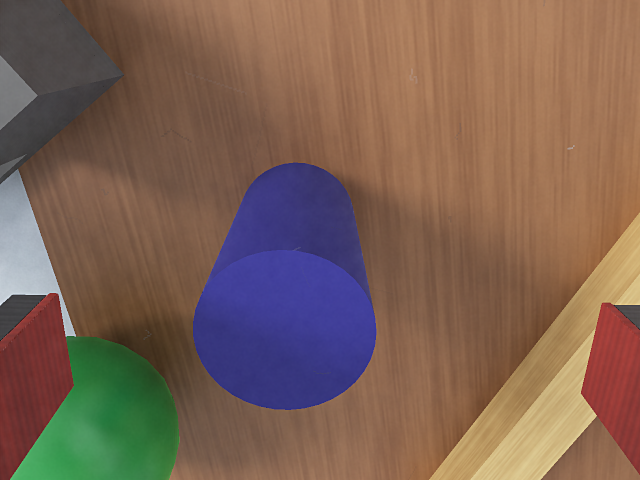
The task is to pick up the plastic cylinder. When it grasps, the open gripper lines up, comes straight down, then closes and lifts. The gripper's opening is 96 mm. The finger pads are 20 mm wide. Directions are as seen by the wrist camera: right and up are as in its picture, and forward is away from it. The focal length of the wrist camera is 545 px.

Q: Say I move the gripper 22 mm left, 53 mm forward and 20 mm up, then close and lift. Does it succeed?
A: Yes.
